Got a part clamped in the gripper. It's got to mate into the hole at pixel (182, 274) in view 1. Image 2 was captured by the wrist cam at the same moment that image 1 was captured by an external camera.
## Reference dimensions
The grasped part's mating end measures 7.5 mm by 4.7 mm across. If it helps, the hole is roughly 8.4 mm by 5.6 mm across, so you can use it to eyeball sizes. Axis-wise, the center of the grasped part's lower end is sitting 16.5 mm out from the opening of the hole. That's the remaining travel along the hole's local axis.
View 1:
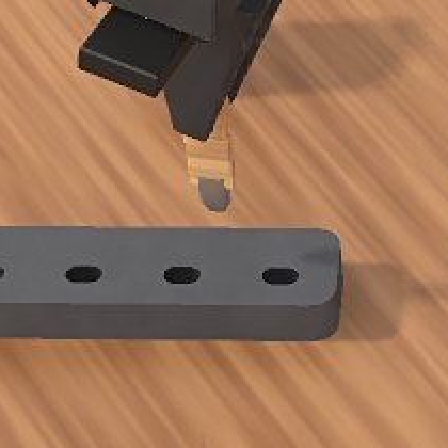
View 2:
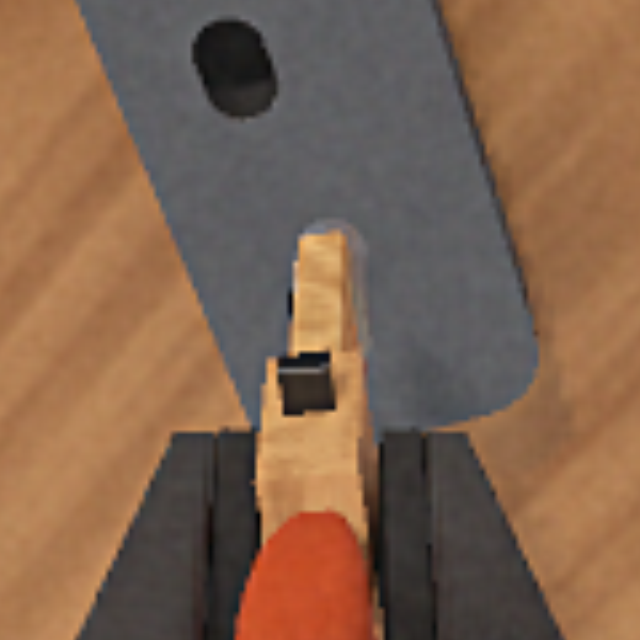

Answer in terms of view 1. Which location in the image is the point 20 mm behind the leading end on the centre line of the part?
(208, 143)

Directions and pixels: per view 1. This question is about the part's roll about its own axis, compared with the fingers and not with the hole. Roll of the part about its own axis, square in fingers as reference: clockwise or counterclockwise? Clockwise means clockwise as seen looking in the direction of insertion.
Counterclockwise

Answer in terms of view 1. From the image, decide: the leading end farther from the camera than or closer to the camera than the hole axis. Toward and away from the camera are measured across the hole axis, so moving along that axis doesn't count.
Farther

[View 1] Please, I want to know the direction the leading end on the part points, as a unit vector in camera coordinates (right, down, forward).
[0.03, 0.69, 0.72]

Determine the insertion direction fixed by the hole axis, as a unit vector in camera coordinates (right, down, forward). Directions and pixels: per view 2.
[0.02, -0.46, 0.89]

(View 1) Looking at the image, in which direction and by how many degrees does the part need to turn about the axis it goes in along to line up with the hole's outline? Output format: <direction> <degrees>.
counterclockwise 10

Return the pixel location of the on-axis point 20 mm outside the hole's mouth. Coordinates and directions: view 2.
(216, 175)

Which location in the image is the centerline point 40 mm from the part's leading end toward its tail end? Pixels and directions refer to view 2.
(317, 604)

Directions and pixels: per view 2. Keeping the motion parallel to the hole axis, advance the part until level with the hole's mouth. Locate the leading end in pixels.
(337, 154)

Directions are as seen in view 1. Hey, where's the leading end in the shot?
(216, 207)

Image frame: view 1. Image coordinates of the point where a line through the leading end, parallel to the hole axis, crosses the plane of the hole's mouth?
(223, 258)

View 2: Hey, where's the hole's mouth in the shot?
(235, 70)

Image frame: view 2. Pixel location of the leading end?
(335, 247)

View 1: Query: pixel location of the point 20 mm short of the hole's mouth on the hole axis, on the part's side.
(173, 212)

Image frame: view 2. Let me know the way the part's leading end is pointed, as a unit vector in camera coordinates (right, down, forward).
[0.03, -0.46, 0.89]
